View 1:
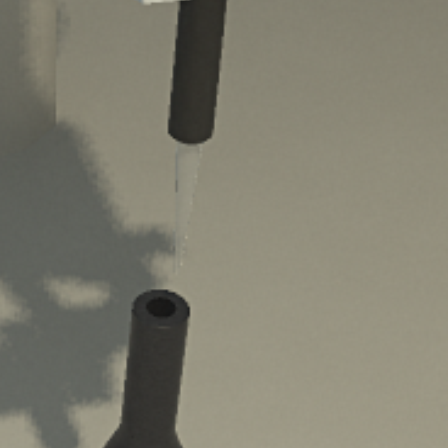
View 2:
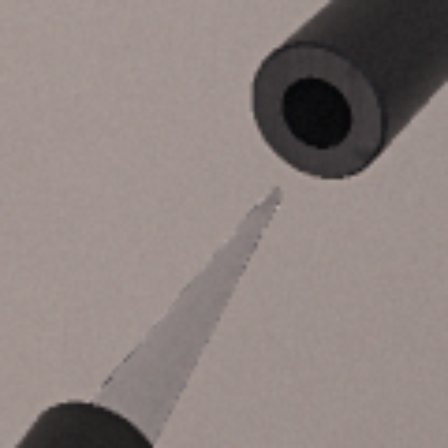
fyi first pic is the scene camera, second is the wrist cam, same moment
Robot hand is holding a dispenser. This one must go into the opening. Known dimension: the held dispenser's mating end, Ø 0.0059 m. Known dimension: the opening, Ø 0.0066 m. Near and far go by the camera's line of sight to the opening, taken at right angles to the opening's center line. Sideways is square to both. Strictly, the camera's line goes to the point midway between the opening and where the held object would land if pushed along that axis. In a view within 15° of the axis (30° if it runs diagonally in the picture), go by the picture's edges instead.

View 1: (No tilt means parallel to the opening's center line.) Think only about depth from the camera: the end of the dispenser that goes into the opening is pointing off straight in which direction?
Toward the camera
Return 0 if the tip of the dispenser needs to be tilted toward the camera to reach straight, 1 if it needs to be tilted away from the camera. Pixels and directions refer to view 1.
1
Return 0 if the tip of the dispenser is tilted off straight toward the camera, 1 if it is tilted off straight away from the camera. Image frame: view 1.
0
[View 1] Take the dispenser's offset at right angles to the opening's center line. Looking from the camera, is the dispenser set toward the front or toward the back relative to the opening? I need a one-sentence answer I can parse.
It is set toward the back.
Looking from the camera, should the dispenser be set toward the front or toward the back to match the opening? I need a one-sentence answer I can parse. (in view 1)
It should be set toward the front.
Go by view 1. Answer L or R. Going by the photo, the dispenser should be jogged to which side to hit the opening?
L
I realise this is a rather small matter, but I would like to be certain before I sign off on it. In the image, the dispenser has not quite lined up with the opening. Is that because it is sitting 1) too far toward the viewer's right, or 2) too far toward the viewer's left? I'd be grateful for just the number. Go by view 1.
1
